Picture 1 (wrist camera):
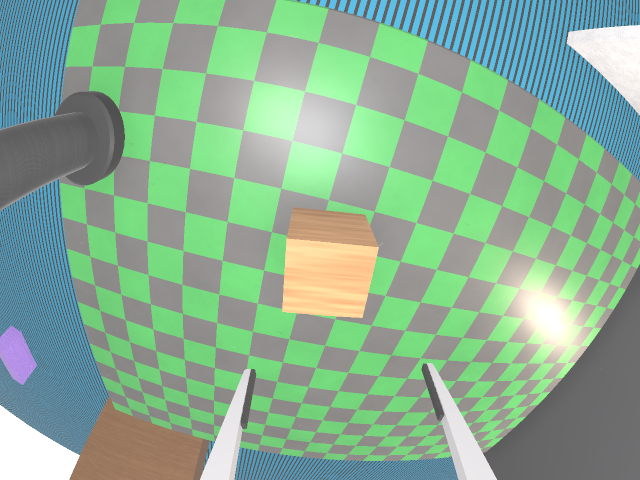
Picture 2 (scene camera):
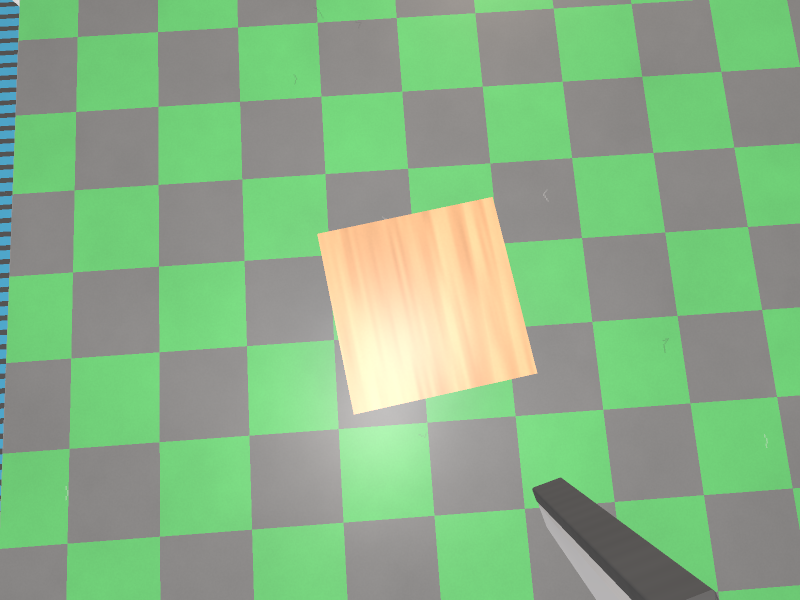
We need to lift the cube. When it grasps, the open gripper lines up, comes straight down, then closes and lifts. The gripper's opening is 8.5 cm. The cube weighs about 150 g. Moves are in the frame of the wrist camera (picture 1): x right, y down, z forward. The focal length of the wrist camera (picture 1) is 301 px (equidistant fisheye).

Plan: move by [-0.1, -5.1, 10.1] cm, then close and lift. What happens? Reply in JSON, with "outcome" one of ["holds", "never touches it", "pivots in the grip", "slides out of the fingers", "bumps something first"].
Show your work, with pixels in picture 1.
Open fingertips: [278, 258] and [383, 257]
Their height above the table: 3.3 cm
Way in: clear.
The fingers overlap it by 3.0 cm from their tips.
Width at the pads: 6.3 cm
Once gripped, the pads press on it about 5° from head-on.
Weight: about 150 g
Center of mass: [326, 260], 0.3 cm horizontally from the middle of where it's gripped
The pads can hold that.
Answer: {"outcome": "holds"}
